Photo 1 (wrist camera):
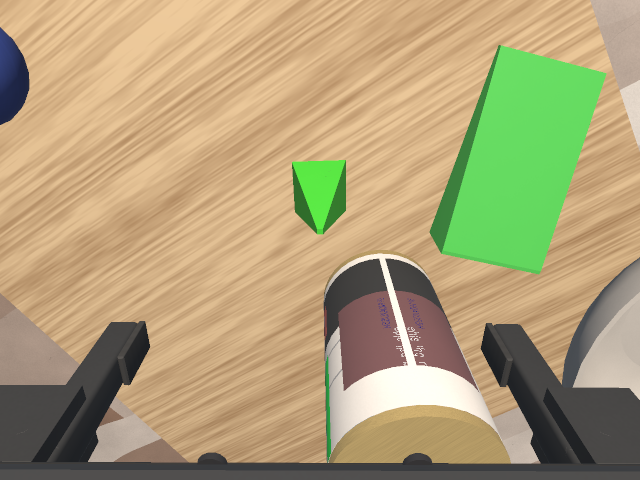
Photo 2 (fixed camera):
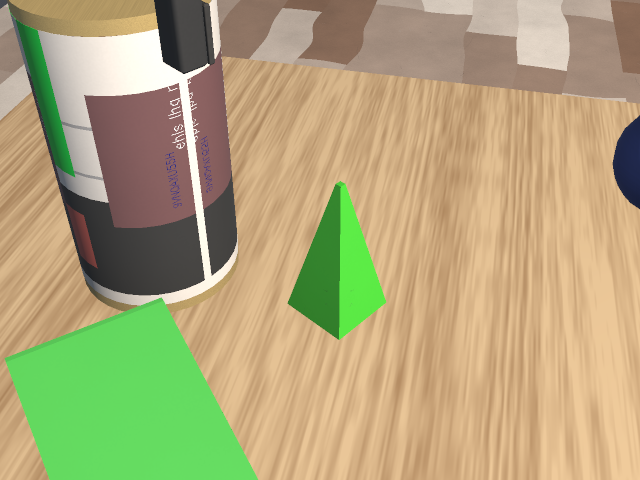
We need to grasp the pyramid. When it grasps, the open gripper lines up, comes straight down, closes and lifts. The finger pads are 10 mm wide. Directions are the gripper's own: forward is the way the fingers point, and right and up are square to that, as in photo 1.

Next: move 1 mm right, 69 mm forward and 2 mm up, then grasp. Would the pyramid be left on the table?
No

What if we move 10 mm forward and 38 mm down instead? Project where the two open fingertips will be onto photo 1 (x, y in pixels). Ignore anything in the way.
(174, 403) and (455, 404)

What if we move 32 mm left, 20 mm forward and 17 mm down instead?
(84, 337) and (365, 338)

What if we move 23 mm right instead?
(225, 334) and (558, 335)

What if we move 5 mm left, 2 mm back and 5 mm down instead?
(131, 349) and (464, 351)

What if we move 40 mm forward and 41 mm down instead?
(197, 353) and (433, 354)

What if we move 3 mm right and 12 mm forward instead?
(171, 309) and (479, 311)

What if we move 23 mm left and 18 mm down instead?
(84, 380) and (400, 381)

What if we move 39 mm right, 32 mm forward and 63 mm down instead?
(291, 408) and (523, 409)
